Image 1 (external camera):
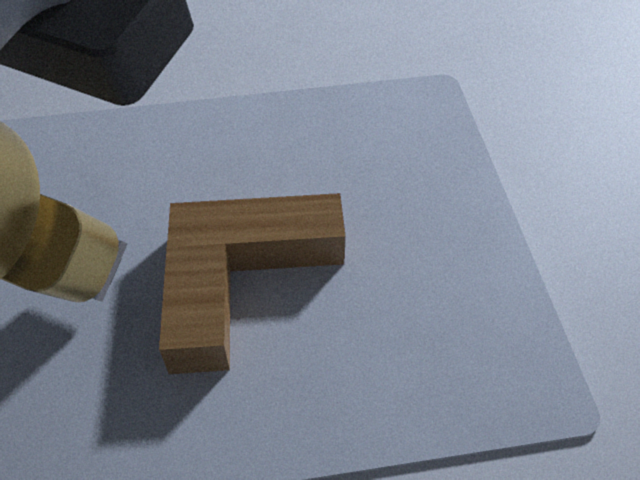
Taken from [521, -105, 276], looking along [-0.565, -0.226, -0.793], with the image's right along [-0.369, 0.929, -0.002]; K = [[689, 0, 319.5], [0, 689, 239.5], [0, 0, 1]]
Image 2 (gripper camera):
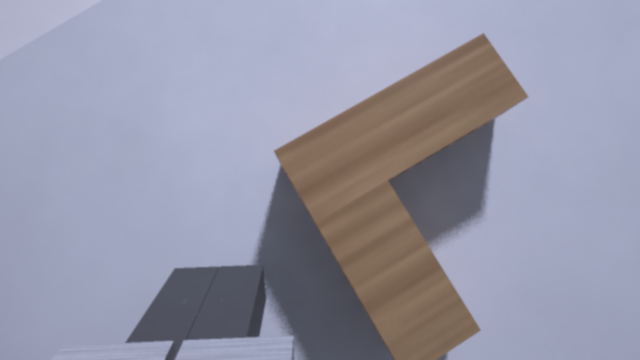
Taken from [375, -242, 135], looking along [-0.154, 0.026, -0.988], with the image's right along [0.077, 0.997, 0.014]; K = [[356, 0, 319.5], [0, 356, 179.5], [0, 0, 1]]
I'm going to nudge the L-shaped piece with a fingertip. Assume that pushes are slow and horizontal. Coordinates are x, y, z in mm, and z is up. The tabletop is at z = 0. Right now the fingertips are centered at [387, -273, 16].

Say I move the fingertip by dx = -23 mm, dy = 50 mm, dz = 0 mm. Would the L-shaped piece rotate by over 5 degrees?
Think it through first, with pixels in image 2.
The push goes from [222, 281] to [368, 198].
In image 2, it goes mostly right.
The center of mass is at [393, 185].
The push's line passes through the center of mass.
Pushing right, through the center of mass, slides it with almost no turn.
Answer: No.

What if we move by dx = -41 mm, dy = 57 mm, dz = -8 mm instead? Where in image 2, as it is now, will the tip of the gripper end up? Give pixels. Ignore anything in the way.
[380, 152]
